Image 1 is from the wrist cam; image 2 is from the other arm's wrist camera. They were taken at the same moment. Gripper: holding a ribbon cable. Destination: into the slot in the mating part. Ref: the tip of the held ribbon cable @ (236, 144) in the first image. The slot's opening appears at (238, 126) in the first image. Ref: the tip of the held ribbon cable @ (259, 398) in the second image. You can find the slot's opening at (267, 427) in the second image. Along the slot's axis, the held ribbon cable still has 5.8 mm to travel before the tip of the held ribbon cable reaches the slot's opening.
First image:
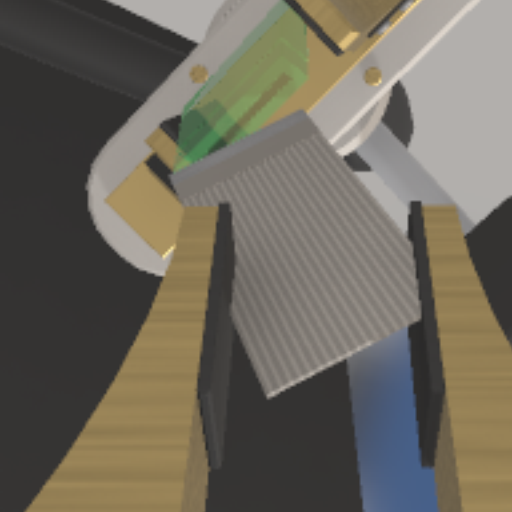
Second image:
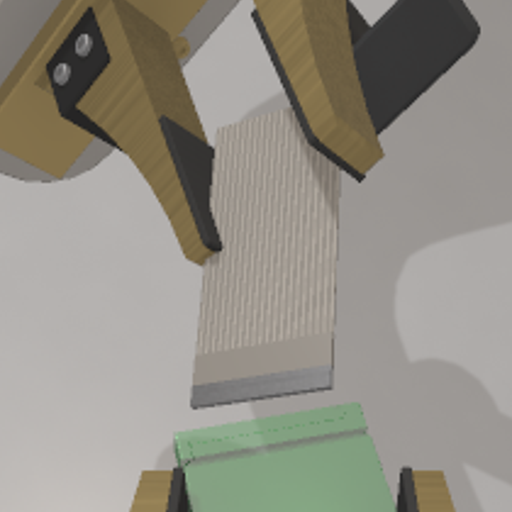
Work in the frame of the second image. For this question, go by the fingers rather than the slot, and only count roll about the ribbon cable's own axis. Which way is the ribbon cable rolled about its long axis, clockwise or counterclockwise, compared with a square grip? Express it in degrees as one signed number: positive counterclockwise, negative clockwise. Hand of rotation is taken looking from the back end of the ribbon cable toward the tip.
19.8
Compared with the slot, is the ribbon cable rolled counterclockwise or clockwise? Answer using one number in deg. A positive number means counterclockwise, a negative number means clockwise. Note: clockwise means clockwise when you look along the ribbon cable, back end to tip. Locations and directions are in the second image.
-29.1
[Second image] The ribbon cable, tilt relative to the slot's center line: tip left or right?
left
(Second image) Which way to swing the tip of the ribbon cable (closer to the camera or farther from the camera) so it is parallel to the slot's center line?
closer
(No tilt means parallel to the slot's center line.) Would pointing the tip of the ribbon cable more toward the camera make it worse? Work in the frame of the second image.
No
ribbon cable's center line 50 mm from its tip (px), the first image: (334, 302)
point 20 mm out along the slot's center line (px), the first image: (233, 192)
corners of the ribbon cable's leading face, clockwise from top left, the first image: (168, 175), (302, 108), (304, 113), (171, 180)
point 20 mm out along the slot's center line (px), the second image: (239, 331)
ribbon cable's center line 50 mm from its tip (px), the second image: (275, 154)
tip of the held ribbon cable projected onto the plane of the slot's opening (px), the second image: (267, 427)
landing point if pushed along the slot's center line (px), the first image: (238, 126)
